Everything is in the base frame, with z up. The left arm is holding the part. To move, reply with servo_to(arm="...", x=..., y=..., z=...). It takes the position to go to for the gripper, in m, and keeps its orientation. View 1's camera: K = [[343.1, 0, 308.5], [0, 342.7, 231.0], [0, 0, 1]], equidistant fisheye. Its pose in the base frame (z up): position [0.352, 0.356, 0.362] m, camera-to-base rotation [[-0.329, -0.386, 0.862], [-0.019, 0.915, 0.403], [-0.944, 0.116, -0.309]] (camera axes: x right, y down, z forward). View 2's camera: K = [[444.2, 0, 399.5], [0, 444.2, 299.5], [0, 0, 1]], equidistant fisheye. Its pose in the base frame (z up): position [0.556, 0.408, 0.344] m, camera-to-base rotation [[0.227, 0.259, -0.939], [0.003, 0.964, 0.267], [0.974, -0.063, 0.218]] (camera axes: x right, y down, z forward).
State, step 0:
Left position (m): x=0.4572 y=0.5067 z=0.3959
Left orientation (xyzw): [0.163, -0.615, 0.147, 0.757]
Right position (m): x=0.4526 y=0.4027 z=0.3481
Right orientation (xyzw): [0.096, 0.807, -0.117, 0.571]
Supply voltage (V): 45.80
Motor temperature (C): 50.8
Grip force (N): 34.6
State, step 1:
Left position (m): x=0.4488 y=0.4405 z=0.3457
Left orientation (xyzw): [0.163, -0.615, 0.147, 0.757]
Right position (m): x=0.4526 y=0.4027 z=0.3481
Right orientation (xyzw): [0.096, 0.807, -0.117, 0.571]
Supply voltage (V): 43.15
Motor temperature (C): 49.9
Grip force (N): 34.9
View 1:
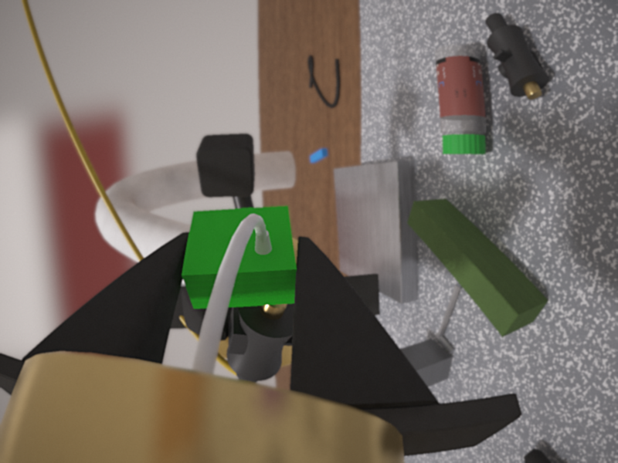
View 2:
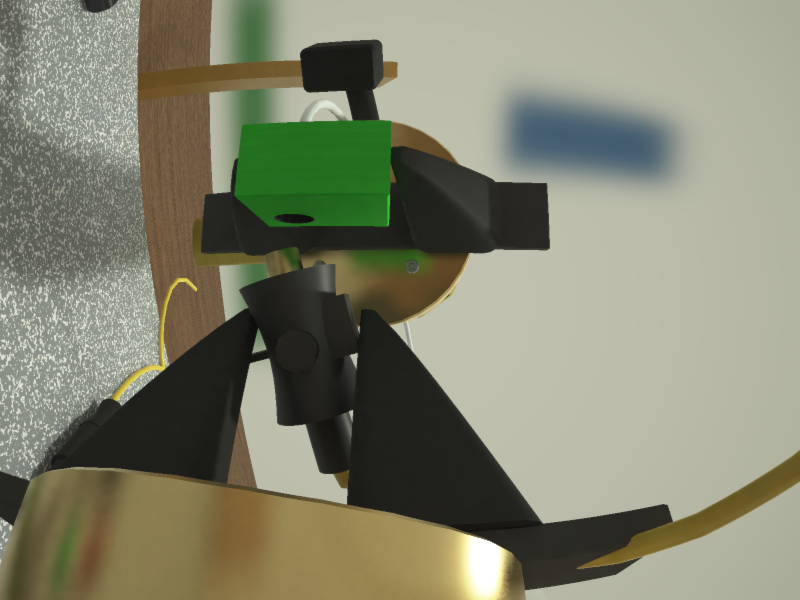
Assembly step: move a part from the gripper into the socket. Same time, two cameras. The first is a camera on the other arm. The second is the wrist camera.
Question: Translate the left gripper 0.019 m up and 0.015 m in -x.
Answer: servo_to(arm="left", x=0.4338, y=0.4405, z=0.3647)
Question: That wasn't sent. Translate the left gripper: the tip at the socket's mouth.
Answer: servo_to(arm="left", x=0.4468, y=0.4327, z=0.3493)
